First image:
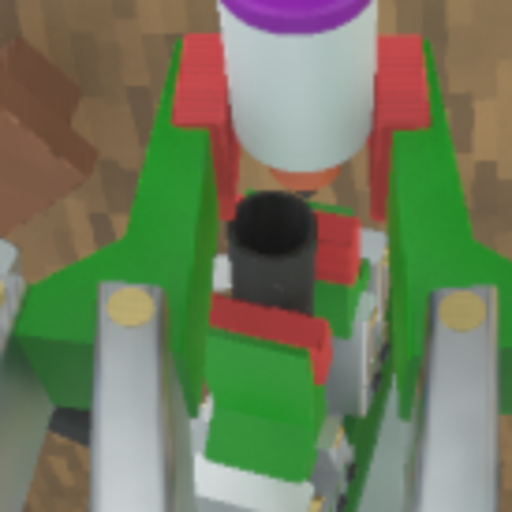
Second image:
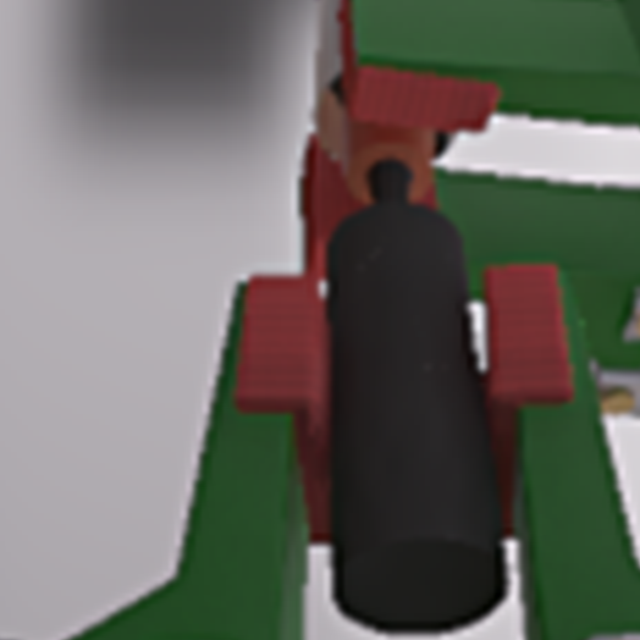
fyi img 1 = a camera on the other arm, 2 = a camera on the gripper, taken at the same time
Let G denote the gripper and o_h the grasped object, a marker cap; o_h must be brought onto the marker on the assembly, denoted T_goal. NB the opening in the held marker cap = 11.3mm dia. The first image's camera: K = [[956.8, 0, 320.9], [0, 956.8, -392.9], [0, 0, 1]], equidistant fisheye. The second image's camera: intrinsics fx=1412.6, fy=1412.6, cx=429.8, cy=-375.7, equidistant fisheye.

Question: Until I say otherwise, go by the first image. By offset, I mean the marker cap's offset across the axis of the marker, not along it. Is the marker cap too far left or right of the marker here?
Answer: left
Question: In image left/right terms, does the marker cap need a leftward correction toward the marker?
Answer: No
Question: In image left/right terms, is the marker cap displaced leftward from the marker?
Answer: Yes
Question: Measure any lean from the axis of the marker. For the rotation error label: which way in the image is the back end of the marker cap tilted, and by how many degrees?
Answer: Left, 2°
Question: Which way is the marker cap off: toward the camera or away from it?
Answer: Away from the camera, 1.4 mm.
